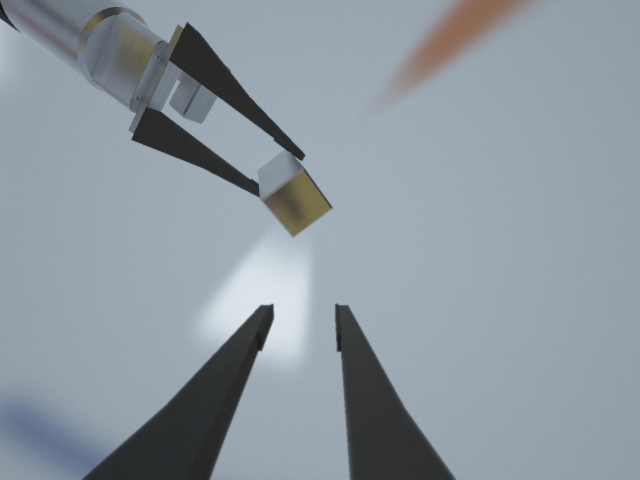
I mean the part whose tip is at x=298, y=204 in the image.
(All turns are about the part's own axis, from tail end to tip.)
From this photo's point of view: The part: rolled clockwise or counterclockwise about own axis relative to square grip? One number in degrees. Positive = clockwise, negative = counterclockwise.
19
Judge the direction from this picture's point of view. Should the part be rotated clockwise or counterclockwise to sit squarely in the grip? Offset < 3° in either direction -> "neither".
Counterclockwise
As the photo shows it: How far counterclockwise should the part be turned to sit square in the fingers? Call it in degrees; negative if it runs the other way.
19
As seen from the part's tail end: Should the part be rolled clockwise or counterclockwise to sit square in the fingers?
Clockwise
